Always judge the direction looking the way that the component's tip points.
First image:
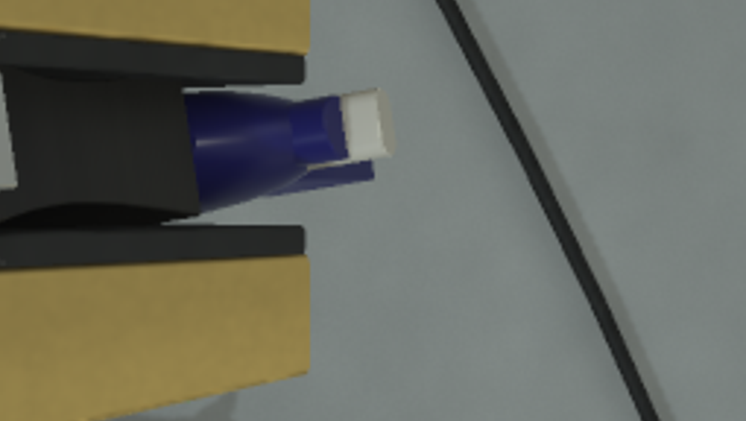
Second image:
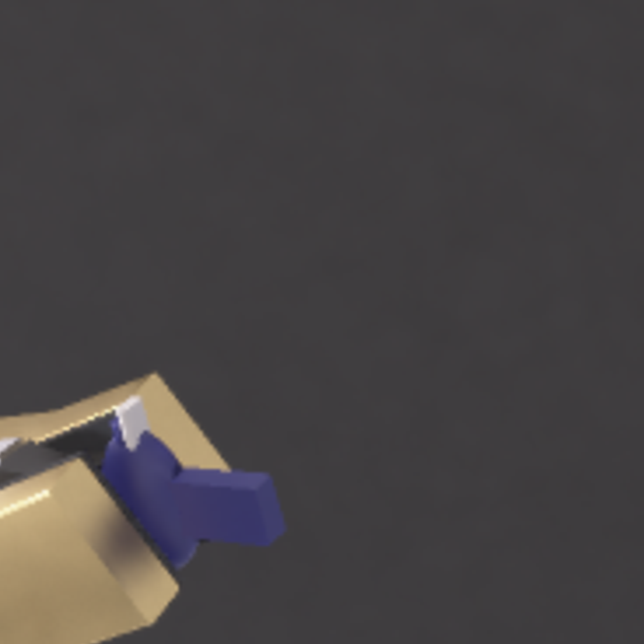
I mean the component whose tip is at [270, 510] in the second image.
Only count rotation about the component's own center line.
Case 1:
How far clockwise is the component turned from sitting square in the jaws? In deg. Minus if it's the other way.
-9.0

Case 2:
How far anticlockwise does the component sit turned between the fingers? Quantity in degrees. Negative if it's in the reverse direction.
9.0
